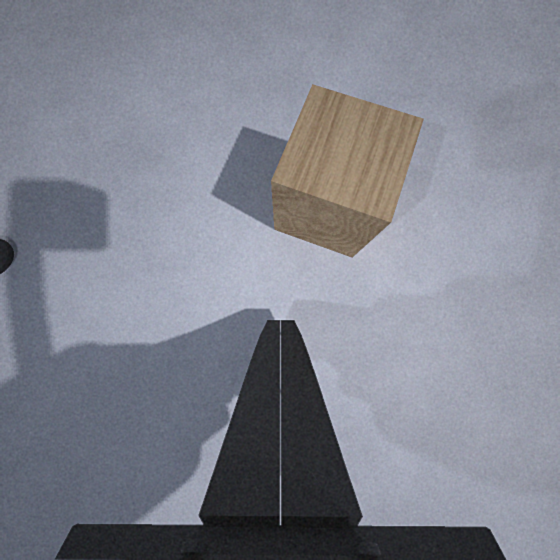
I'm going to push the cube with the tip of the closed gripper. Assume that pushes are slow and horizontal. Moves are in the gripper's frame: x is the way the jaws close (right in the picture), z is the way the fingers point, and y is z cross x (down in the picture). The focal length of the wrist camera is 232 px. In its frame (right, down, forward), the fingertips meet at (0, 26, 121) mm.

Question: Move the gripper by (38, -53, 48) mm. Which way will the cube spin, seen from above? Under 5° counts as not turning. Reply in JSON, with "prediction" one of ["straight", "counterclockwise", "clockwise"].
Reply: {"prediction": "counterclockwise"}

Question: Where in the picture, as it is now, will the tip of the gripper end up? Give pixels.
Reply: (347, 202)

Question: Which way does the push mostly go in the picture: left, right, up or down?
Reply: up

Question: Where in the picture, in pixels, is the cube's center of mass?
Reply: (335, 184)

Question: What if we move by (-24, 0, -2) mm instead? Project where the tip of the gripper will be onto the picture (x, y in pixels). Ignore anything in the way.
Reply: (234, 331)

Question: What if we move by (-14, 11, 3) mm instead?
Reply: (255, 340)
